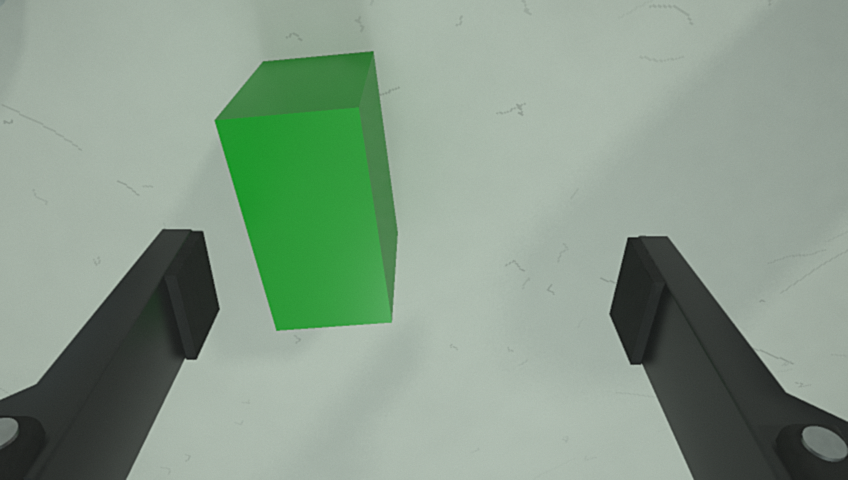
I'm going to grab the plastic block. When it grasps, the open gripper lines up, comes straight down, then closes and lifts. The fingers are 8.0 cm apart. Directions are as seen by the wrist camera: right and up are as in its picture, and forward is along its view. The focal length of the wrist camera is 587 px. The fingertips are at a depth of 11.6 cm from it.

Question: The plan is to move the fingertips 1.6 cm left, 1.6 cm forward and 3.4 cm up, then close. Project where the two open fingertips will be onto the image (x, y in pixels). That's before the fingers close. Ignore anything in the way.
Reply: [166, 114] and [522, 120]

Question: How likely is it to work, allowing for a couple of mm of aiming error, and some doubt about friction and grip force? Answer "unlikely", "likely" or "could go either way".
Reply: likely

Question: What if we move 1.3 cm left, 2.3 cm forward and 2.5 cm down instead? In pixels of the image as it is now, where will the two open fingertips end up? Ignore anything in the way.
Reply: [191, 371] and [529, 375]

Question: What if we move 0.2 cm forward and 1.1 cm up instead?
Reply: [216, 216] and [614, 222]

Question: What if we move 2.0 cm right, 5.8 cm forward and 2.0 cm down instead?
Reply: [350, 326] and [620, 330]

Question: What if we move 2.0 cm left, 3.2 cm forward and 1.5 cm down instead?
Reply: [177, 321] and [495, 325]

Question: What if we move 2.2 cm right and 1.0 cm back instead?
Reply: [314, 273] and [754, 279]

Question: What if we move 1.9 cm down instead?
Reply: [212, 365] and [617, 369]
